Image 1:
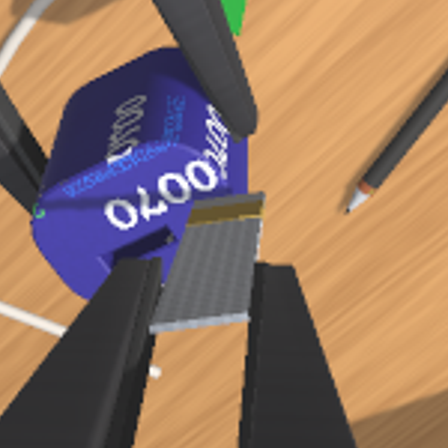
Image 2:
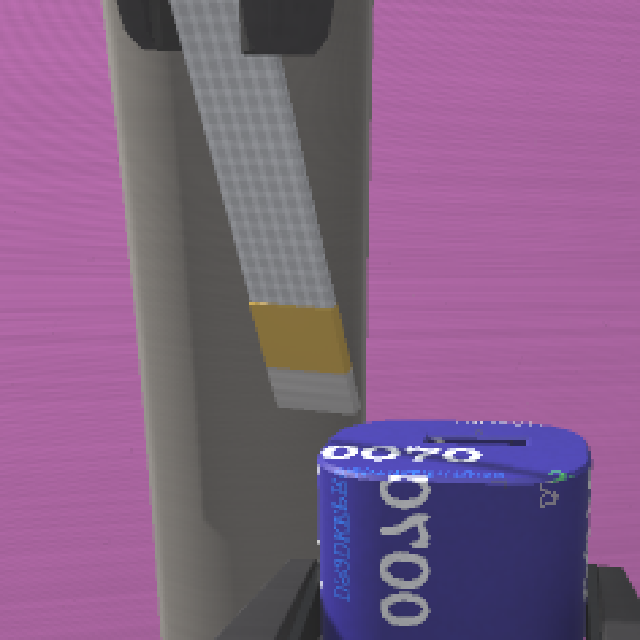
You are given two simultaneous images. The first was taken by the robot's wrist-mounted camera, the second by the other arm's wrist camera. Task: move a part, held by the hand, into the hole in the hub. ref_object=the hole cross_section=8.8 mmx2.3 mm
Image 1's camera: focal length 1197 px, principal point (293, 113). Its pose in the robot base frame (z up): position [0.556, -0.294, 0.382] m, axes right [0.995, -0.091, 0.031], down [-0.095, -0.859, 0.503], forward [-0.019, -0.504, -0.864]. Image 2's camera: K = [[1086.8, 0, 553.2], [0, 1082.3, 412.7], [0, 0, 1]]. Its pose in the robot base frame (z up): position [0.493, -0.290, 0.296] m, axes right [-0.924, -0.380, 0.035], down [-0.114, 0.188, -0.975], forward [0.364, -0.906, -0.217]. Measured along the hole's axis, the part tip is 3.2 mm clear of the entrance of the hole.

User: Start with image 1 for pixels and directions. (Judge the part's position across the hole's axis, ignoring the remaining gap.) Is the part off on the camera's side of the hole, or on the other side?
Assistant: the camera's side
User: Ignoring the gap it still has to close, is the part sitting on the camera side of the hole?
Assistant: Yes
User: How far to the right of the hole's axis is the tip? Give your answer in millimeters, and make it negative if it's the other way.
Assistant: +10
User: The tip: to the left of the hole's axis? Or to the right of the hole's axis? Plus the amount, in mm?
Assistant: 10 mm right
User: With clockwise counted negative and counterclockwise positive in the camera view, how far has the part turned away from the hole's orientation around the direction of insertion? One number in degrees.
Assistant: -20°
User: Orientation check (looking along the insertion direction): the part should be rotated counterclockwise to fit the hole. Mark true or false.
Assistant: True
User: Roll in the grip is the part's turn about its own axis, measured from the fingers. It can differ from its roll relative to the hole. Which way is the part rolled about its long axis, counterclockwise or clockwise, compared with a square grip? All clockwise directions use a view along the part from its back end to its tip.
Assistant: counterclockwise
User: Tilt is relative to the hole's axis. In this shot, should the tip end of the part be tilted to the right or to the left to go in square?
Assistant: It should be tilted to the left.
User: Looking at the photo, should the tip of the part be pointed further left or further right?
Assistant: It should be pointed further left.
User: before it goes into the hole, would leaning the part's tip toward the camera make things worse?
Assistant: no
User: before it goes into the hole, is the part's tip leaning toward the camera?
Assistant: no
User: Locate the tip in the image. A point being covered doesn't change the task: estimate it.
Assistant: (230, 200)
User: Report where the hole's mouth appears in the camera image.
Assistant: (137, 249)
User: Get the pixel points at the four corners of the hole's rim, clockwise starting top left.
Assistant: (99, 257), (165, 226), (176, 241), (110, 272)
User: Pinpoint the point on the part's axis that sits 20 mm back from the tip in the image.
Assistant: (217, 253)
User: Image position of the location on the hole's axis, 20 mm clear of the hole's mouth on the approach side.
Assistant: (119, 367)
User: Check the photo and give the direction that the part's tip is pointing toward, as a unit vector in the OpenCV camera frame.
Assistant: [0.01, -0.17, 0.99]
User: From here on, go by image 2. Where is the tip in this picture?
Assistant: (318, 407)
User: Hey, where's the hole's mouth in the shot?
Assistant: (477, 439)
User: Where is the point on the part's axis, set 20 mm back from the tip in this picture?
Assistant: (263, 186)
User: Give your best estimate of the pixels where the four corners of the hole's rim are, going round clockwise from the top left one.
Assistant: (429, 435), (526, 437), (526, 444), (426, 441)
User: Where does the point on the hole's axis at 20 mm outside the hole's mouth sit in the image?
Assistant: (480, 212)
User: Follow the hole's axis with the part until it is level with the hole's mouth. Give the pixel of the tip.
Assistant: (319, 442)
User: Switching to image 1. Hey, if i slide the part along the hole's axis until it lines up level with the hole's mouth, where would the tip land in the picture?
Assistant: (231, 185)
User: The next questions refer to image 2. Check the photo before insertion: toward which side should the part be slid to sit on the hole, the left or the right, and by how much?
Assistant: The right, 14 mm
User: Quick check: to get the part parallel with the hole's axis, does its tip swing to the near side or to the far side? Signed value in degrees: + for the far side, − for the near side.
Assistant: -17
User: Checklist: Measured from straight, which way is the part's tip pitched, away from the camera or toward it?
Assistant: The tip is pitched 17° away from the camera.
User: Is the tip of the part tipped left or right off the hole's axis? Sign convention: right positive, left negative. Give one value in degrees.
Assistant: +9
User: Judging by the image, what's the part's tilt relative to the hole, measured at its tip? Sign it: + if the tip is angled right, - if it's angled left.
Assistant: 9°
